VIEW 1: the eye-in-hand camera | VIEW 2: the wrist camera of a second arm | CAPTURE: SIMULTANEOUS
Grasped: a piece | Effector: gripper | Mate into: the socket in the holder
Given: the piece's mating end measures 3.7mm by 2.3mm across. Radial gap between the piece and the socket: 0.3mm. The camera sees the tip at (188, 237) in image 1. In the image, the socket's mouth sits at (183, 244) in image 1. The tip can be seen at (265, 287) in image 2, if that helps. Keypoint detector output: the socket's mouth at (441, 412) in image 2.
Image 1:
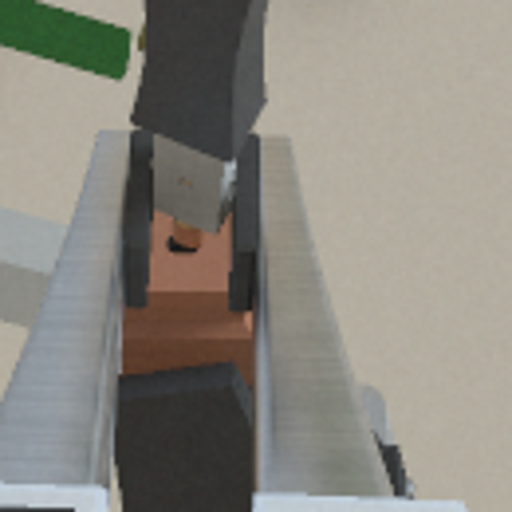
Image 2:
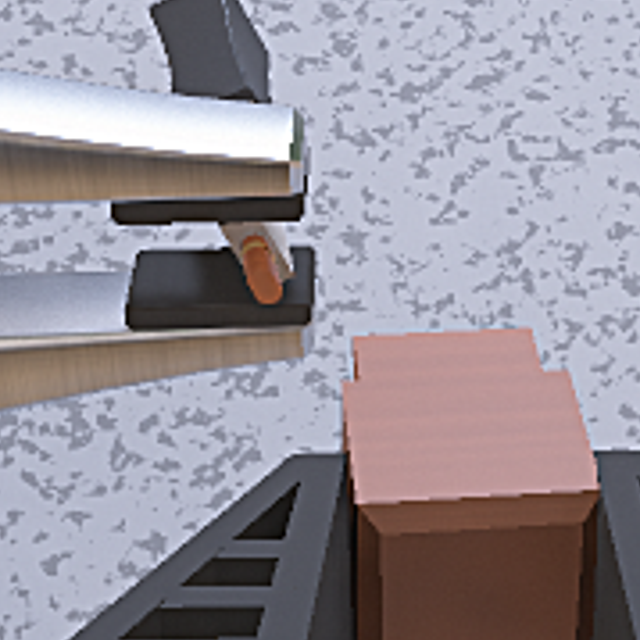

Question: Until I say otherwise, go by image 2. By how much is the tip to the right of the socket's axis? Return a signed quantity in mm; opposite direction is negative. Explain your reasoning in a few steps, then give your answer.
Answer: Tip at (265, 287), socket at (441, 412)
Gap along the axis ≈ 19.6 mm
Pushed straight in, it lands at (276, 422)
Its miss has a component of 164.1 px to the left
Scale that way ≈ 13.06 px/mm
Offset = 164.1 / 13.06 = 12.6 mm
So: -12.6

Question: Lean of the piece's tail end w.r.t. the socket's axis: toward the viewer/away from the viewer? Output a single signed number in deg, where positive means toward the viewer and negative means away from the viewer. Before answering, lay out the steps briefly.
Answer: Tip at (265, 287)
30 mm back along its center line: (228, 117)
If it were straight, that would be at (250, 121)
The difference has a component of 7.0 px toward the viewer
At about 9.46 px/mm, that's 7.0 / 9.46 = 0.7 mm
Its tail end leans asin(0.7 / 30) = 1° that way, so its tip points away from the viewer
So: 1

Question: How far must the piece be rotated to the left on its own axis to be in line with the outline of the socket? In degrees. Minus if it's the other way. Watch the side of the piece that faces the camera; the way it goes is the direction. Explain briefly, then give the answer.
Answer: Across its tip, its midline runs from (253, 293) to (277, 281)
Matched to the socket, that would run from (251, 288) to (278, 286)
So it's rolled about 25° to the left
So: -25

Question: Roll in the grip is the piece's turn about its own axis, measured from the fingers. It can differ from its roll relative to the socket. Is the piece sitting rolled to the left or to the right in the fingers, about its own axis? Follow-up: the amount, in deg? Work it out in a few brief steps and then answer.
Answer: Across its tip, its midline runs from (253, 293) to (277, 281)
Square in the fingers, that would run from (251, 288) to (278, 285)
So it's rolled about 23° to the left
So: 23° left

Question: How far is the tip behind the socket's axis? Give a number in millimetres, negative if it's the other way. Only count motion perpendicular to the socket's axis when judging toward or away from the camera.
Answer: -1.3

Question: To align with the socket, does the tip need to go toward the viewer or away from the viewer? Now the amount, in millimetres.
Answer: 1.3 mm away

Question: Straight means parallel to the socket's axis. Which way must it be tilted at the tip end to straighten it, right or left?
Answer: left
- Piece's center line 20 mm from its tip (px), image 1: (197, 130)
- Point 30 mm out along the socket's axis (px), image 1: (190, 83)
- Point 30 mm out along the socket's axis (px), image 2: (403, 218)
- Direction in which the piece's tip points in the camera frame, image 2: [0.22, 0.58, -0.79]
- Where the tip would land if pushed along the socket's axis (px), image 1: (183, 334)

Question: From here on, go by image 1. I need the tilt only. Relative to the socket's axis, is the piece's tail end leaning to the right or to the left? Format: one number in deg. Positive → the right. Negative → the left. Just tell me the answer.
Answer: 1

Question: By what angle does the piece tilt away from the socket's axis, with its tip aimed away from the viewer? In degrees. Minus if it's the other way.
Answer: 4

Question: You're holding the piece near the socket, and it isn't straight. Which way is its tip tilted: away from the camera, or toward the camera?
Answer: away
